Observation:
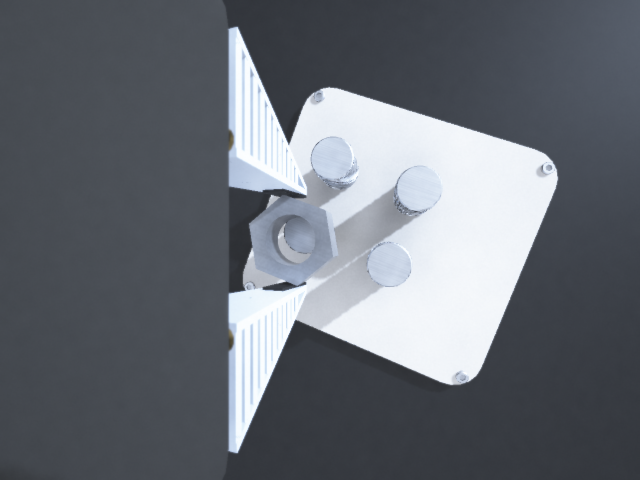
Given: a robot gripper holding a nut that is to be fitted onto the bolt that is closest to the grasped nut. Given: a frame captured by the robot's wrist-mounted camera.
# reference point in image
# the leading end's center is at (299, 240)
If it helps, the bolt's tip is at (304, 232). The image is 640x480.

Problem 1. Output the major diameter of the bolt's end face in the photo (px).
41

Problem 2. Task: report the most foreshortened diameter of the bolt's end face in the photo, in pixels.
39

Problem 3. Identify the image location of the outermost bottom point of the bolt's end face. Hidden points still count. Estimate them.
(304, 252)

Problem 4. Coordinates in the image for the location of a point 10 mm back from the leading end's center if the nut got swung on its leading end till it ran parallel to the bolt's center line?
(293, 240)

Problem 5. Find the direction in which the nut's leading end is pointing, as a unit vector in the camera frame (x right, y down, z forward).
[0.17, 0.01, 0.98]

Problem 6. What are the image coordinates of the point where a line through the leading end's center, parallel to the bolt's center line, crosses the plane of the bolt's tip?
(300, 240)

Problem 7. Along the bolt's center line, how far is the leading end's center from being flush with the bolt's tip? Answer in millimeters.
Hard to tell when looking along the axis: about 0 to 5 mm. A look from the side would help.

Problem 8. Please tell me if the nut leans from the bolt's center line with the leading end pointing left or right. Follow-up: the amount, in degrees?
0°
